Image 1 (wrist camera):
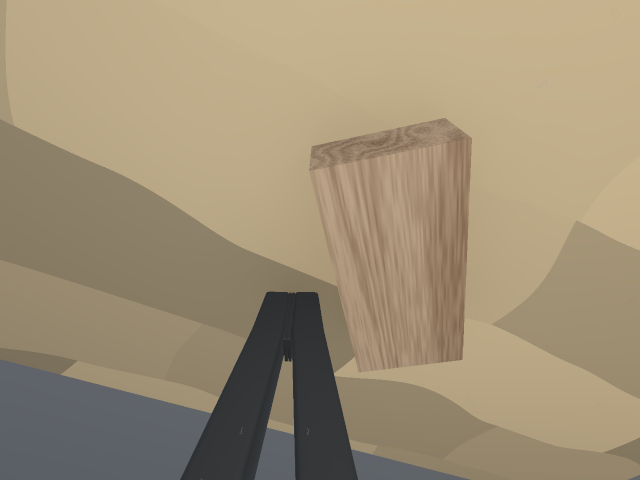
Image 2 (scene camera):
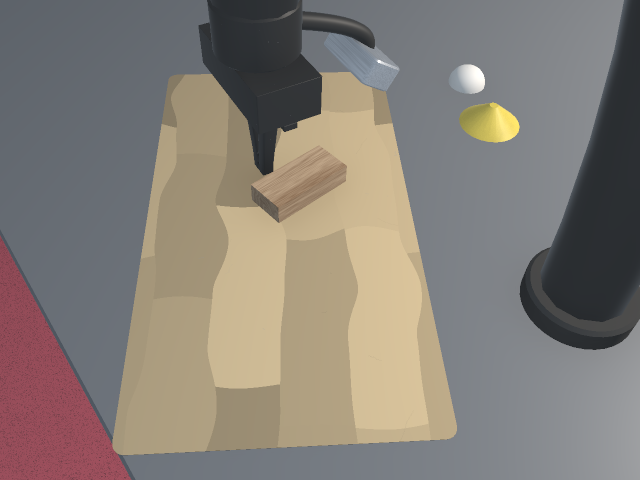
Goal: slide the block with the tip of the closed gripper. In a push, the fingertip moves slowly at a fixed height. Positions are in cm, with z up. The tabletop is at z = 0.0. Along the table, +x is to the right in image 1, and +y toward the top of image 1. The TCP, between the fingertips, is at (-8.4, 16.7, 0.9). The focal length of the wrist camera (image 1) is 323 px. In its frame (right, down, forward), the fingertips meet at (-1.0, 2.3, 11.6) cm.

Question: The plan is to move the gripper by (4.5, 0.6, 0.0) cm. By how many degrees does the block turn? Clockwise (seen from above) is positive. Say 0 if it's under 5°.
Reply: -42
